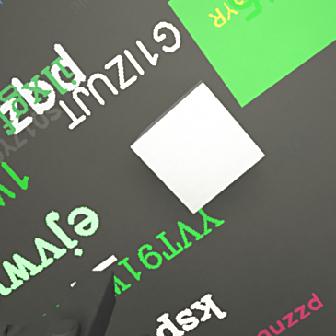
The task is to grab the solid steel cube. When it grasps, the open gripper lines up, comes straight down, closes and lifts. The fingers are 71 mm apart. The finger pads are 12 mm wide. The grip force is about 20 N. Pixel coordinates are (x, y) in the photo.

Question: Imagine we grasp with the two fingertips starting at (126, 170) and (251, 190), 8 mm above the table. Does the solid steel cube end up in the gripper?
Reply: No.
